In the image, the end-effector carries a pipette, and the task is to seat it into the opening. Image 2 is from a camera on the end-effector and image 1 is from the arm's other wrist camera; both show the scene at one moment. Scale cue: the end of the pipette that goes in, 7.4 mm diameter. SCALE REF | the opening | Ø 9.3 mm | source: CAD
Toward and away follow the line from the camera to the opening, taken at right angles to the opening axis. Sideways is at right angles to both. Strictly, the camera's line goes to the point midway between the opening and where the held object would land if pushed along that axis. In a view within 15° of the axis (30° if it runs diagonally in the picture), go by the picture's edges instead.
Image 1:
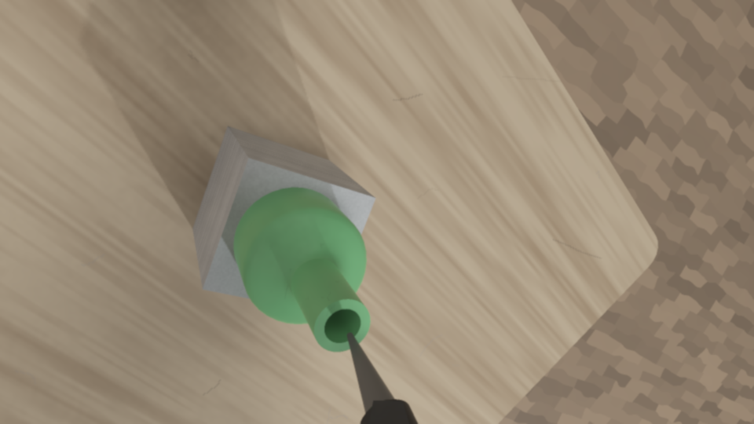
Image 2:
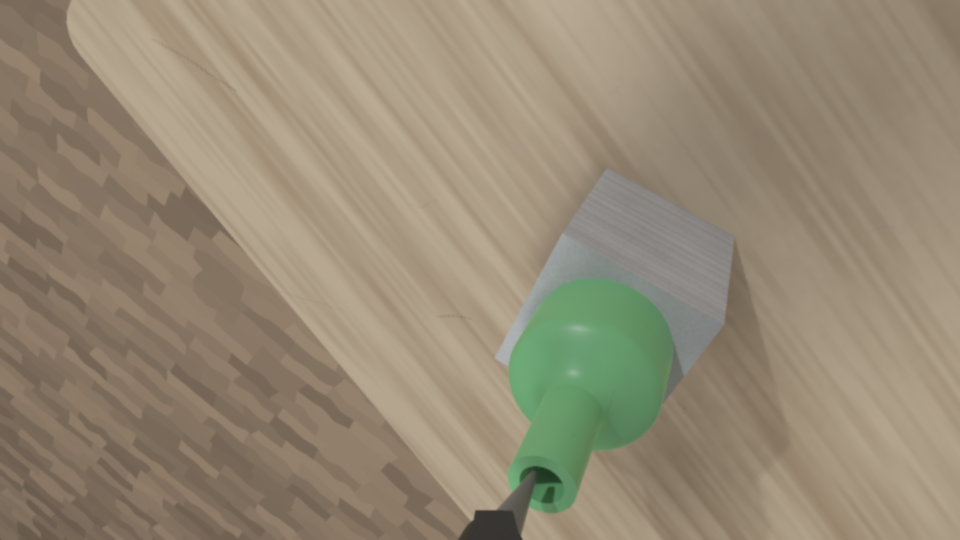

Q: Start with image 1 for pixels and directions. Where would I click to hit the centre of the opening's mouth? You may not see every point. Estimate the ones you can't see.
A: (342, 326)
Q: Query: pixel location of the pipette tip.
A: (349, 334)
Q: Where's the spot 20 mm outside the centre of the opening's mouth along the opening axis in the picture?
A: (371, 373)
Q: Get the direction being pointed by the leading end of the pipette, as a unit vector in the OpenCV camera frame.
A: [-0.33, -0.51, 0.80]
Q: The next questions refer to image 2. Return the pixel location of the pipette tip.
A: (533, 474)
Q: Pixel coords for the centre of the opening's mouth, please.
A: (541, 485)
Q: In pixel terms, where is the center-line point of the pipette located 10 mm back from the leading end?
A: (519, 500)
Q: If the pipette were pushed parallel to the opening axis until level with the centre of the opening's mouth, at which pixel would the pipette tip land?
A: (534, 473)
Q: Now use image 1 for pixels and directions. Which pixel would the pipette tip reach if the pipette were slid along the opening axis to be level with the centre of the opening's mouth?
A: (349, 334)
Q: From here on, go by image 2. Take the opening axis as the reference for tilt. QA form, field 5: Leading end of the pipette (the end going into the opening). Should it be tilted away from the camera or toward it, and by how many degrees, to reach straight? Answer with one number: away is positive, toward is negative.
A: -12°
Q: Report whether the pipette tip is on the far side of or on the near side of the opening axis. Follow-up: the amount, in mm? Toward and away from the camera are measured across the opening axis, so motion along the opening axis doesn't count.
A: 2.0 mm to the near side
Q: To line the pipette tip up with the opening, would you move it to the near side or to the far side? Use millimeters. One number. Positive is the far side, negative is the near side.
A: 2.0
